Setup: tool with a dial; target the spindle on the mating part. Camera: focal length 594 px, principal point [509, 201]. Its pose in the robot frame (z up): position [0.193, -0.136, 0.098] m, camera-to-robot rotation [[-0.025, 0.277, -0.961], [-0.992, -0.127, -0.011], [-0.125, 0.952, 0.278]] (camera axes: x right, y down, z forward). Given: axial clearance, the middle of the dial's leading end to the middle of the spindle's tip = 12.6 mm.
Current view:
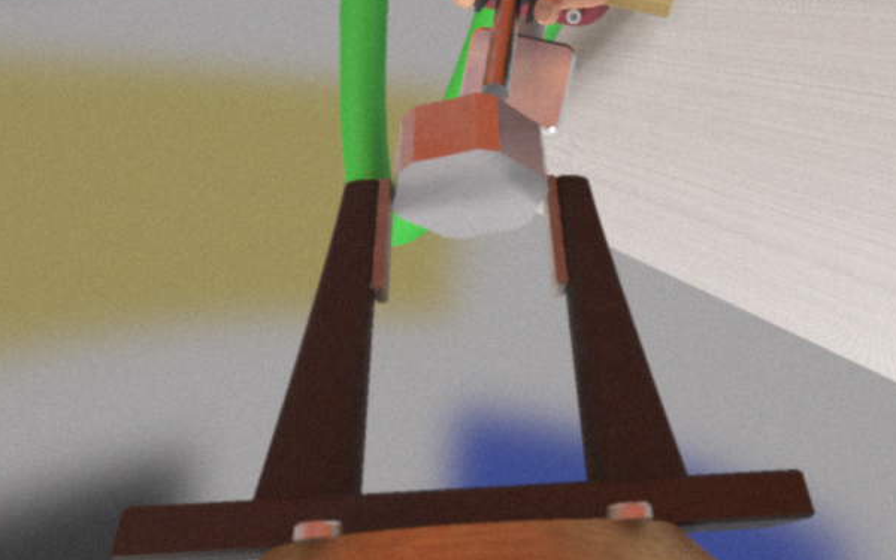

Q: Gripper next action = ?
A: Tilt the dial's rear end 8.8° to the left and 3.7° away from the viewer, pivoting on its leading end. Shift the dial 3.6 mm to the right and 1.1 mm toward the viewer. Then push it straight on.

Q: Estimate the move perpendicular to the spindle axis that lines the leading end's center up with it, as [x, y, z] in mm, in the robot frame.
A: [0.6, -3.7, -0.6]

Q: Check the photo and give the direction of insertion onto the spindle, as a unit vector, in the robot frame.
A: [-0.73, 0.00, -0.68]

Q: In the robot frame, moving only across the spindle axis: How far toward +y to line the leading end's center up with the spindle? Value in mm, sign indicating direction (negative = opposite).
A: -3.7
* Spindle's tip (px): [494, 94]
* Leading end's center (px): [468, 143]
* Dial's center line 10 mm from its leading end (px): [469, 185]
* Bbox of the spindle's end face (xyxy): [483, 87, 505, 102]
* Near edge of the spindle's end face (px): [496, 87]
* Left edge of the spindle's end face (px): [483, 92]
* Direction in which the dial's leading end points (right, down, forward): [-0.06, -0.83, 0.55]
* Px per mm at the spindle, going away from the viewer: 3.2
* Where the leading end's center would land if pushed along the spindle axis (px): [476, 95]
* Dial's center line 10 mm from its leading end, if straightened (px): [461, 186]
